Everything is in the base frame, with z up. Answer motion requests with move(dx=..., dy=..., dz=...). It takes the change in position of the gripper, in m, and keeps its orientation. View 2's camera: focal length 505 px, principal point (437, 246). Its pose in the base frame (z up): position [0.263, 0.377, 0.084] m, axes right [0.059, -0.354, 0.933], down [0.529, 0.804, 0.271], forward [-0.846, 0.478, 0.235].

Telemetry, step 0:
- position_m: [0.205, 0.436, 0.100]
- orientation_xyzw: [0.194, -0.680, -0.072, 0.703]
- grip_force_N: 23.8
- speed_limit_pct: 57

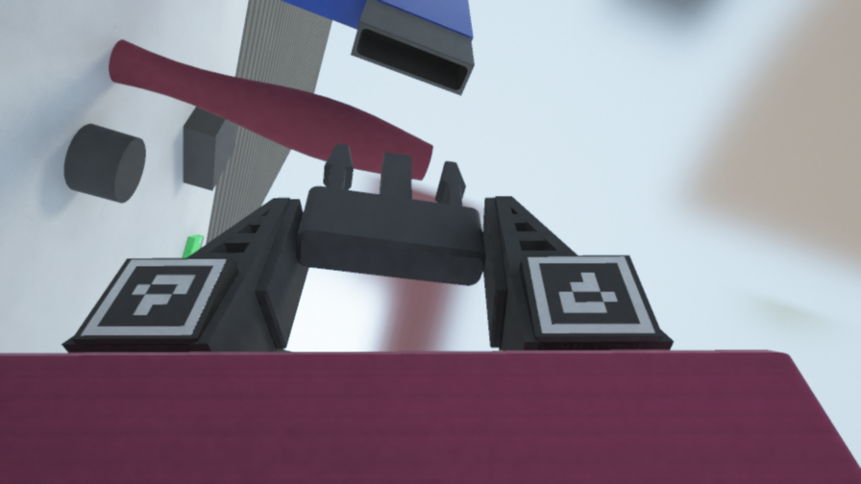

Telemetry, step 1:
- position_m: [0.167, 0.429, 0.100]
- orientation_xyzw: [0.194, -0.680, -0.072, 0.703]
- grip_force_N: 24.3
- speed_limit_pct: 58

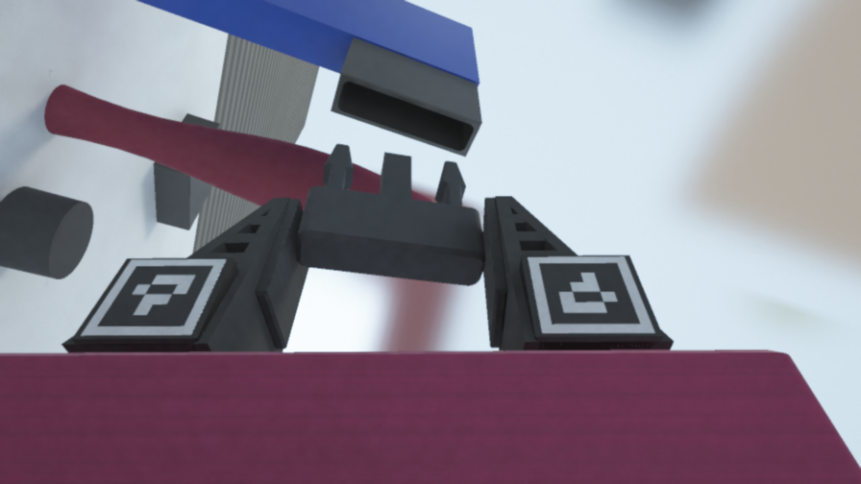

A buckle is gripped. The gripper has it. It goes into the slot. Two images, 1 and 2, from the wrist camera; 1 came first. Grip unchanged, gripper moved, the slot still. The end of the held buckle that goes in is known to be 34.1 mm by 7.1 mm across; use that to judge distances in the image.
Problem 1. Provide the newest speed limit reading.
58%

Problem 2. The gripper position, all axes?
[0.167, 0.429, 0.100]
